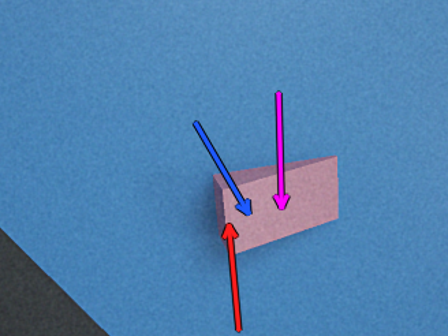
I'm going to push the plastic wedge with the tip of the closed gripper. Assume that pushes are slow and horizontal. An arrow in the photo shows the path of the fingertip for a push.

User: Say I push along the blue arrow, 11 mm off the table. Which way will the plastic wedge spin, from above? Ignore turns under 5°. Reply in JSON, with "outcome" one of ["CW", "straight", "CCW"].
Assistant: {"outcome": "CCW"}
